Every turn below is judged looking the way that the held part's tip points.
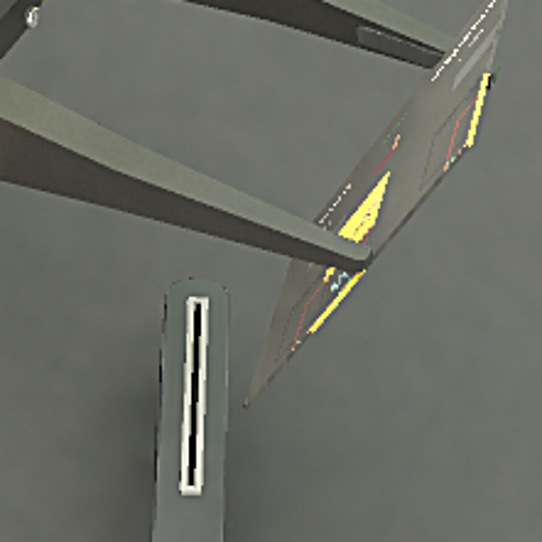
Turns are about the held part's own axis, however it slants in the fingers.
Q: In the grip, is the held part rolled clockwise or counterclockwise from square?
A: Counterclockwise
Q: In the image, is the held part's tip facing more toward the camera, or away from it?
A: Away
